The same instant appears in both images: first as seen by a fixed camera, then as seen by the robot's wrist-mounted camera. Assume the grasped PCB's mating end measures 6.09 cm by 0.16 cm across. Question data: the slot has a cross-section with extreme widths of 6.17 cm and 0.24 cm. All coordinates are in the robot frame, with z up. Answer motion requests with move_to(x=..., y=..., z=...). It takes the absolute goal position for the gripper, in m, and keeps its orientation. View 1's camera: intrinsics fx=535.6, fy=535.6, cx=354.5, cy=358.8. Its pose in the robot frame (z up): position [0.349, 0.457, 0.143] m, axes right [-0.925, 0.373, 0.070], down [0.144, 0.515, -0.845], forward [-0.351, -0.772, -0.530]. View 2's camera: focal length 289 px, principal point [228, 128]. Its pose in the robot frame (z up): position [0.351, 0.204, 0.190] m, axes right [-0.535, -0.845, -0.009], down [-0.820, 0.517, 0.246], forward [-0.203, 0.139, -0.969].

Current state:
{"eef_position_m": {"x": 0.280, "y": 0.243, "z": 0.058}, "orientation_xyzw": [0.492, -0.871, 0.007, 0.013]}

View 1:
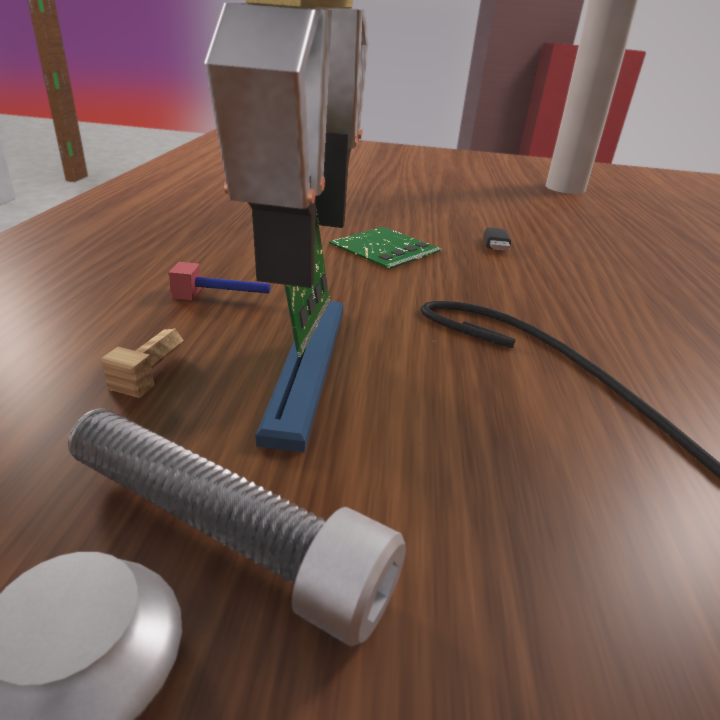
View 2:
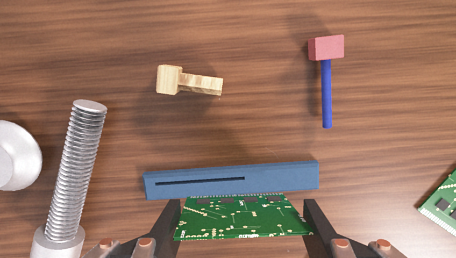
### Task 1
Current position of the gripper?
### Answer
{"x": 0.280, "y": 0.243, "z": 0.058}

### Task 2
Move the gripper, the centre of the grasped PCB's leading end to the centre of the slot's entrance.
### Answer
move_to(x=0.296, y=0.261, z=0.045)
